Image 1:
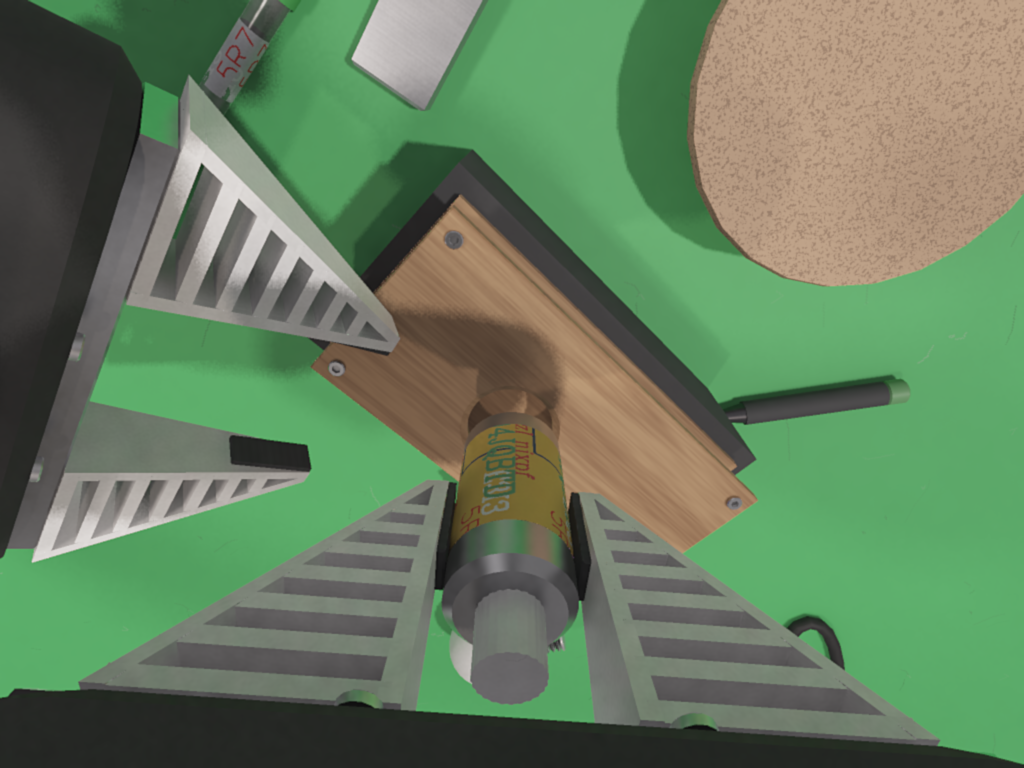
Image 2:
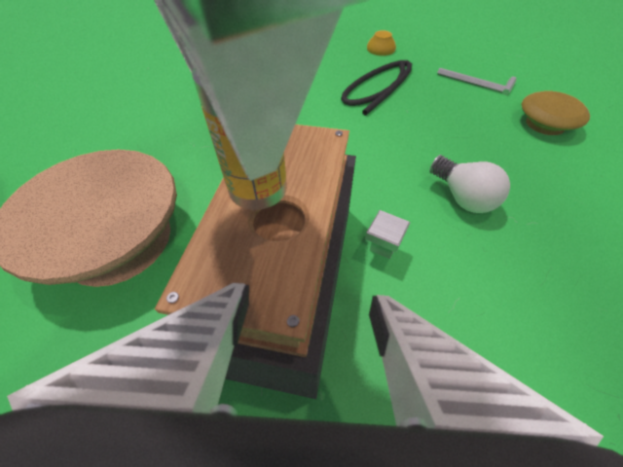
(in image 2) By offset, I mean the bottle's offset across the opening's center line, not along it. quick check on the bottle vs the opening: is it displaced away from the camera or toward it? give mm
toward the camera, 1.9 mm
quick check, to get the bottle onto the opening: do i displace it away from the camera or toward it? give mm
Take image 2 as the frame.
away from the camera, 1.9 mm
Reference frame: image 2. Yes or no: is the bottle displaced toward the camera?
Yes
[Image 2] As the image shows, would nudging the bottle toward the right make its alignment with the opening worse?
No
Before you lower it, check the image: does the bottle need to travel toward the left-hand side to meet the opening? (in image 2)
No
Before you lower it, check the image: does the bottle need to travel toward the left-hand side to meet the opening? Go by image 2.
No
